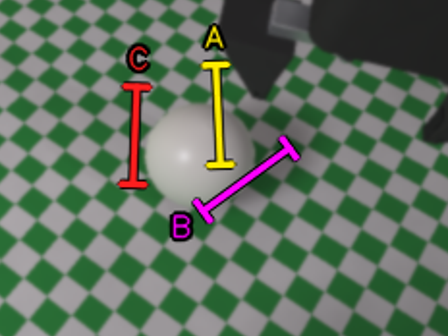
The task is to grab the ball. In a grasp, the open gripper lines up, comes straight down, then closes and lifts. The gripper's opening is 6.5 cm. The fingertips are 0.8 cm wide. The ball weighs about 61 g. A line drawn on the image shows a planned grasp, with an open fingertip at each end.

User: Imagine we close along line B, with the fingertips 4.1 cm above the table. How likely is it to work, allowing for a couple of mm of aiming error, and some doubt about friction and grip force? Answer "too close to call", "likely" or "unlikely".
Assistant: unlikely
